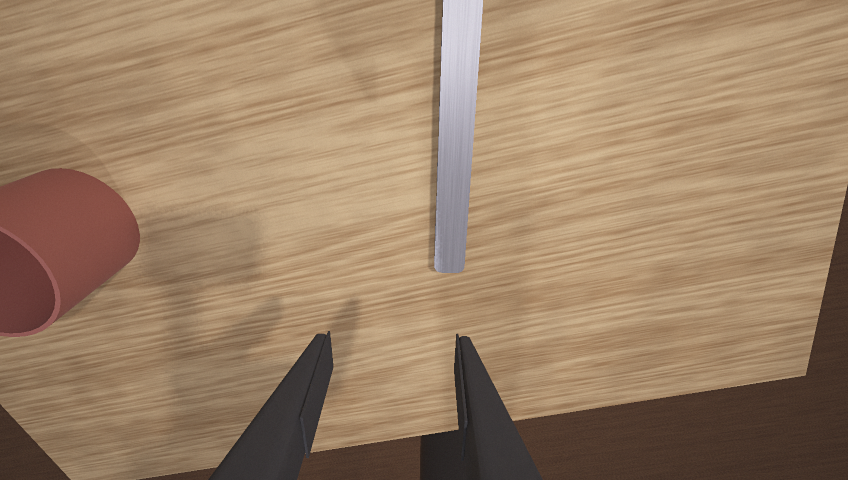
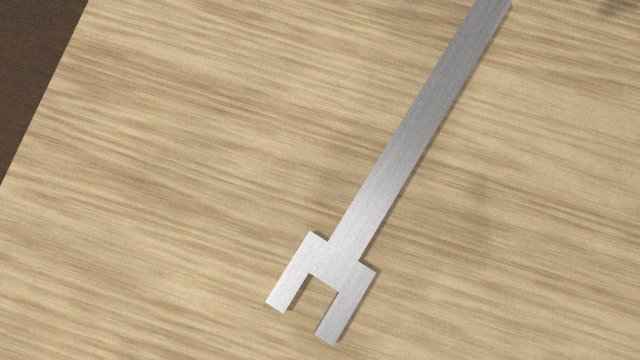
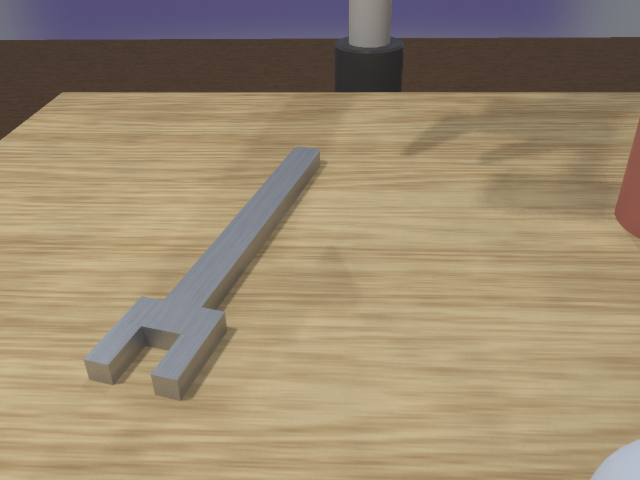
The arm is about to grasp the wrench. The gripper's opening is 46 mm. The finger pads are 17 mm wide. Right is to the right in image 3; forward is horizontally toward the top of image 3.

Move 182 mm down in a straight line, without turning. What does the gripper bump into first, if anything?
The wrench
